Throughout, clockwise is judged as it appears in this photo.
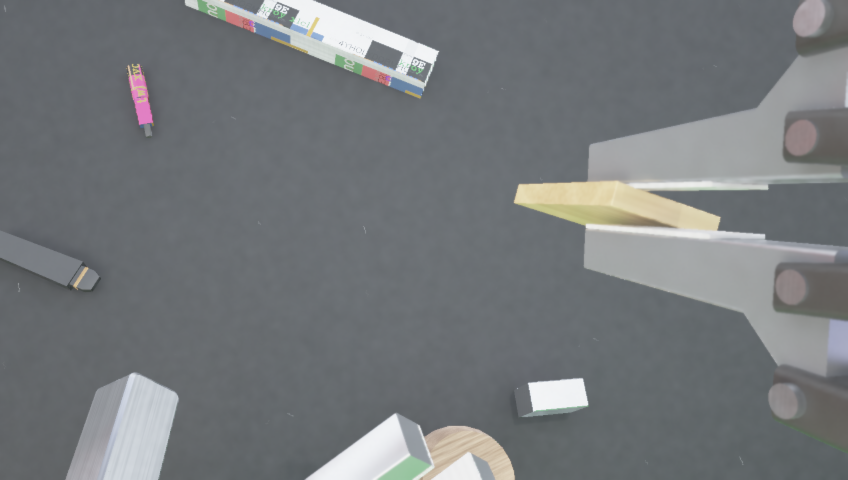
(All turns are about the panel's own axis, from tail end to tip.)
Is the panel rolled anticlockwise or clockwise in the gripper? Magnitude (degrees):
clockwise, 14 deg
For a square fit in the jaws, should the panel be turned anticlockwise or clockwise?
anticlockwise
